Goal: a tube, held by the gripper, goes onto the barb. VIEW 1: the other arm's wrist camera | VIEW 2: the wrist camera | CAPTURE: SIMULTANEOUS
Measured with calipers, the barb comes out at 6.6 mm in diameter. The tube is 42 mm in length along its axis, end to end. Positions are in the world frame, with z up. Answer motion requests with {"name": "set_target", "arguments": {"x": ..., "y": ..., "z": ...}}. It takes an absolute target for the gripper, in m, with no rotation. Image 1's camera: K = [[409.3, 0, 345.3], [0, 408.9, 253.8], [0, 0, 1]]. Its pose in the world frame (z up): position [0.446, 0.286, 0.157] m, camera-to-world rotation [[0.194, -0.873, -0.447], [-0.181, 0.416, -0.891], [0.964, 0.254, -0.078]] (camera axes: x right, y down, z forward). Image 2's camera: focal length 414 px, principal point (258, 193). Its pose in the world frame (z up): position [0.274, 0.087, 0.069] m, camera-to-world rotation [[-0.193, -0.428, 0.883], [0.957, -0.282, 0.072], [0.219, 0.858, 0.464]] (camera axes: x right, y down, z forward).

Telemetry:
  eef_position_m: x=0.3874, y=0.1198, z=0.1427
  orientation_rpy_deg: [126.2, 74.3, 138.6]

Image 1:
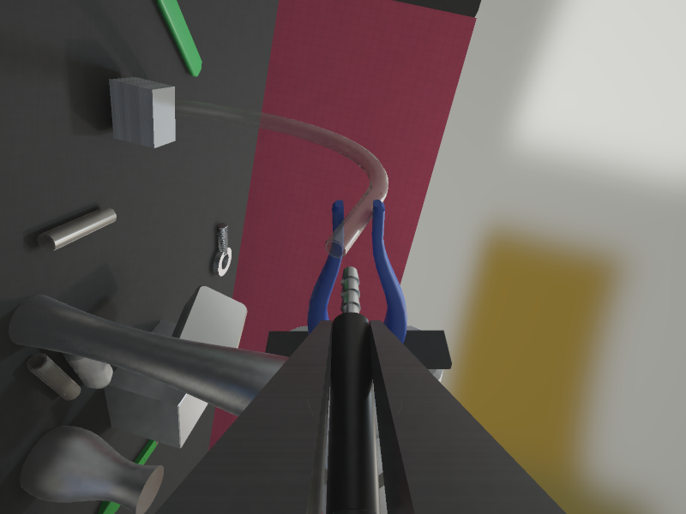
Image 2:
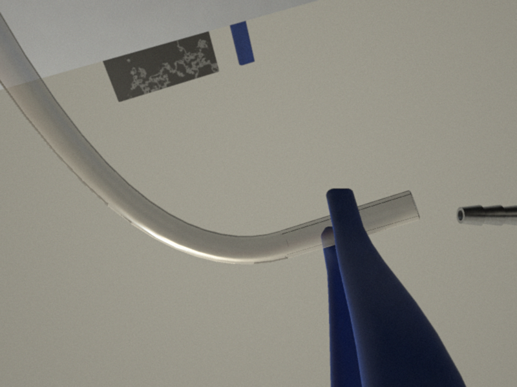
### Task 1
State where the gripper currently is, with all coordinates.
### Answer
x=0.3874, y=0.1198, z=0.1427
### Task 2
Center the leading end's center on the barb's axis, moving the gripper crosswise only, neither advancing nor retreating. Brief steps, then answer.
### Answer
Now at x=0.3874, y=0.1198, z=0.1427
Move by x=0.0033, y=-0.0006, z=0.0055
x: 0.3874 + 0.0033 = 0.3907
y: 0.1198 - 0.0006 = 0.1192
z: 0.1427 + 0.0055 = 0.1482
=> {"name": "set_target", "arguments": {"x": 0.3907, "y": 0.1192, "z": 0.1482}}
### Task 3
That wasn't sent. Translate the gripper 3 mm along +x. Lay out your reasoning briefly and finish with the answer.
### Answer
Now at x=0.3874, y=0.1198, z=0.1427
Move by x=0.0030, y=0.0000, z=0.0000
x: 0.3874 + 0.0030 = 0.3904
y: 0.1198 + 0.0000 = 0.1198
z: 0.1427 + 0.0000 = 0.1427
=> {"name": "set_target", "arguments": {"x": 0.3904, "y": 0.1198, "z": 0.1427}}
